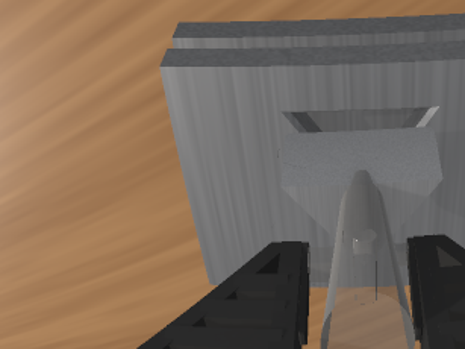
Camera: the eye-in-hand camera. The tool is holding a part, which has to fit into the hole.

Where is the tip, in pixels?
(360, 159)
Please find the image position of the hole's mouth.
(361, 144)
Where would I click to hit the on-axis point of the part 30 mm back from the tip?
(366, 294)
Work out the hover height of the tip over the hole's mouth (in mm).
11.0 mm
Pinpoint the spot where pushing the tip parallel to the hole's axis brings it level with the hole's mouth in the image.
(359, 121)
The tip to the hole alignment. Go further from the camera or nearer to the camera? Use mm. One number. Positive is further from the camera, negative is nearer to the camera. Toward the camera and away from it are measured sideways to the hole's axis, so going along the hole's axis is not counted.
5.9
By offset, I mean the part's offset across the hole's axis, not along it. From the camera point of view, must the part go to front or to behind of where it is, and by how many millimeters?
To behind, 5.9 mm
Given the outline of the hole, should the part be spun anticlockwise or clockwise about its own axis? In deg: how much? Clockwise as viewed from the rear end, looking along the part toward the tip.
0°
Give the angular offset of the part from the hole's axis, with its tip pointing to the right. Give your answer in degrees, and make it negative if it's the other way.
-1
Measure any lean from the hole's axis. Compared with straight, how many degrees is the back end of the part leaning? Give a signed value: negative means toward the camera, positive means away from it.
+2°
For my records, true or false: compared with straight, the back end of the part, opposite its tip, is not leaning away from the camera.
False
